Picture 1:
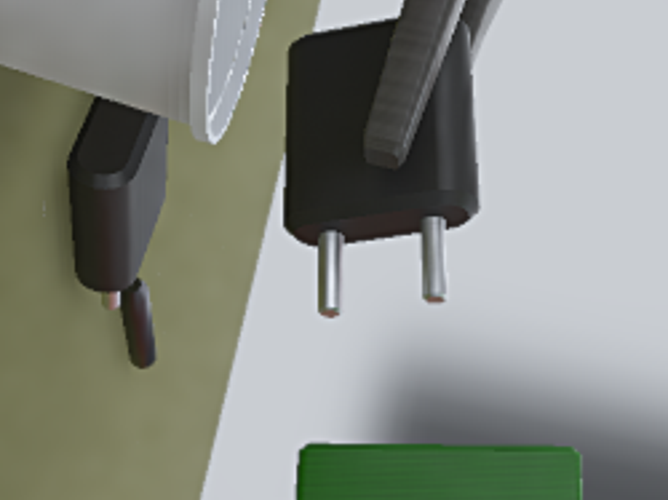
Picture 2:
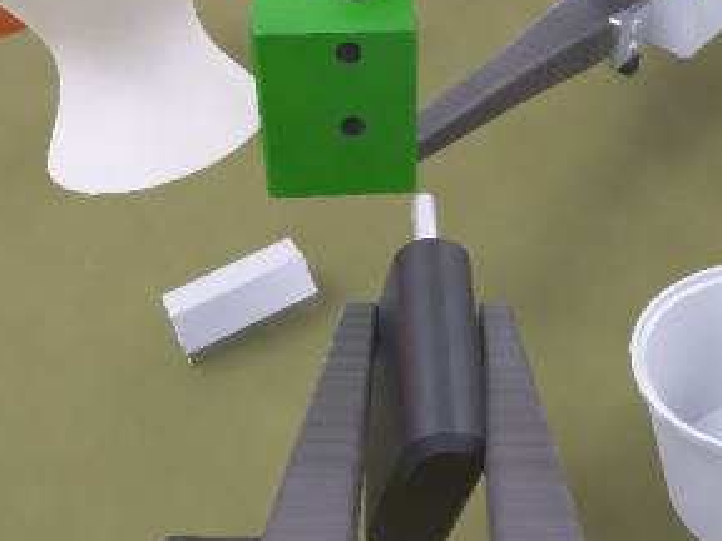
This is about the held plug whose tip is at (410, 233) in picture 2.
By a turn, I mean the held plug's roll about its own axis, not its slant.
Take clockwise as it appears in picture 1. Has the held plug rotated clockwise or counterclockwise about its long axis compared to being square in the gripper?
Counterclockwise

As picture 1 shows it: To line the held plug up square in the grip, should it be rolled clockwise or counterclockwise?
Clockwise

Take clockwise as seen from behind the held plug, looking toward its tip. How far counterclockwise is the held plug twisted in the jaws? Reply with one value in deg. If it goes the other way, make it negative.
-14
